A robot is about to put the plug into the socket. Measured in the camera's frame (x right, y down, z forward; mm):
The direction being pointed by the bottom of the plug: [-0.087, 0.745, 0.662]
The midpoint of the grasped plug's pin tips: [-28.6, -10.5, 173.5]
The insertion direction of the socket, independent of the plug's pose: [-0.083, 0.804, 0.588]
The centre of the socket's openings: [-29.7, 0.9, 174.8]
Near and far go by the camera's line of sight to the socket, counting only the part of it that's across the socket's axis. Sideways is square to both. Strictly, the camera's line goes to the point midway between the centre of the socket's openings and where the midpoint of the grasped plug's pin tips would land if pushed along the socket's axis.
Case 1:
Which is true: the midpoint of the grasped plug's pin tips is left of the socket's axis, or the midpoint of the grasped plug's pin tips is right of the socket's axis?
Right

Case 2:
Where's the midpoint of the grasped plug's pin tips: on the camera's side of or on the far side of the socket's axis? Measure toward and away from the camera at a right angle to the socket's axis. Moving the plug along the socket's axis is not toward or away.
Far side

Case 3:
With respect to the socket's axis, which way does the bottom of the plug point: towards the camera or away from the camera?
Away

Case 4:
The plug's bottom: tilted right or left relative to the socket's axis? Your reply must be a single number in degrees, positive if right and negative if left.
1
